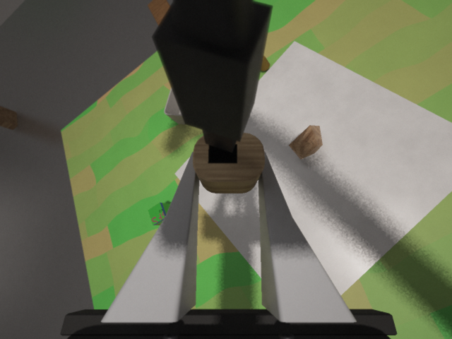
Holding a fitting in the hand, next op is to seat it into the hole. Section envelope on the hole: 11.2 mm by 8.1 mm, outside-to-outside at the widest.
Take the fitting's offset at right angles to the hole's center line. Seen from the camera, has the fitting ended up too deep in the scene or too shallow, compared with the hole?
Too deep
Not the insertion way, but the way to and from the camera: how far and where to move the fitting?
1 mm closer to the camera
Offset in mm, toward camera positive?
-1 mm
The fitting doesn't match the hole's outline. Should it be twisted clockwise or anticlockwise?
anticlockwise
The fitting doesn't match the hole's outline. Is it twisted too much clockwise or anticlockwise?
clockwise
